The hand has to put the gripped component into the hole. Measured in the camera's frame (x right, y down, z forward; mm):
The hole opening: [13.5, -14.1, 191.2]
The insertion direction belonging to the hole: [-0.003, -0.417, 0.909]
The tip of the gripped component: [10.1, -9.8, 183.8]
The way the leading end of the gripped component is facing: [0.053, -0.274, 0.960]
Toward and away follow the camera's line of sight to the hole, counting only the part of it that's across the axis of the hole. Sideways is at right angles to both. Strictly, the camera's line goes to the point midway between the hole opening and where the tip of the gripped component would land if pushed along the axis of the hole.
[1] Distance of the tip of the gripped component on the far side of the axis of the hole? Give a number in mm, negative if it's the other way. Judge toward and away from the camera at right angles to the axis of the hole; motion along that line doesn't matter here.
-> 0.2
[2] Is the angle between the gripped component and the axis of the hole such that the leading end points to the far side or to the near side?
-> far side
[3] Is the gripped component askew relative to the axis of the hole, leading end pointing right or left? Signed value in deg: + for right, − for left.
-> 1.6
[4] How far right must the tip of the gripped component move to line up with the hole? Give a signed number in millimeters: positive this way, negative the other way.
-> 3.5
